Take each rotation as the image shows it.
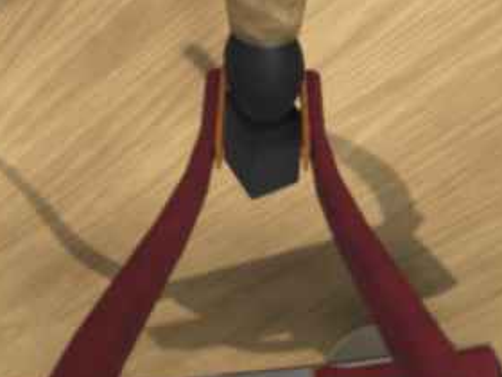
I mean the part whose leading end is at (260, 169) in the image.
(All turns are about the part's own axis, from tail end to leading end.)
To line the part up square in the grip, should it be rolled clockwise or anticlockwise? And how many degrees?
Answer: Clockwise, 28.9 degrees
